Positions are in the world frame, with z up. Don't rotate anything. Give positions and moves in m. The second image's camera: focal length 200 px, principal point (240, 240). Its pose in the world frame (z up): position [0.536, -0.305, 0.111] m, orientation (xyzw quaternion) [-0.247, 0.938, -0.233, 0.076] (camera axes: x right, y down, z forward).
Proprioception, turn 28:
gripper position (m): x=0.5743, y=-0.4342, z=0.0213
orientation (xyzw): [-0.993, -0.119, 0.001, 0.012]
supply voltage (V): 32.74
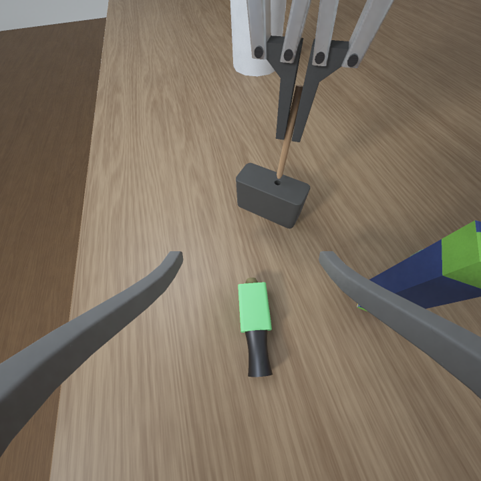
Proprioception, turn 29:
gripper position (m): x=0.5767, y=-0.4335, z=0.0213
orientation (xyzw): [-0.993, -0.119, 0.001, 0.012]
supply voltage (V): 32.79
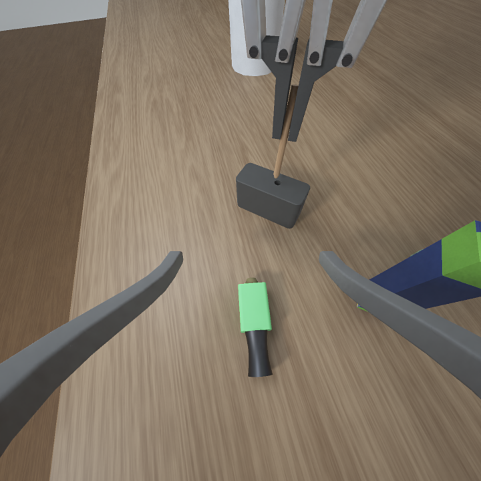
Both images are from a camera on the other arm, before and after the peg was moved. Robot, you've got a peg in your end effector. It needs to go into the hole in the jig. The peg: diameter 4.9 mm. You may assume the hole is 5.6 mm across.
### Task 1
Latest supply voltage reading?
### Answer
32.79 V

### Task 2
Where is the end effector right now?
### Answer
x=0.5767, y=-0.4335, z=0.0213

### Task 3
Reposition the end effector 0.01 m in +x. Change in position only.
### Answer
x=0.0100, y=0.0000, z=0.0000

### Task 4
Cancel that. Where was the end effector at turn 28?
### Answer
x=0.5743, y=-0.4342, z=0.0213
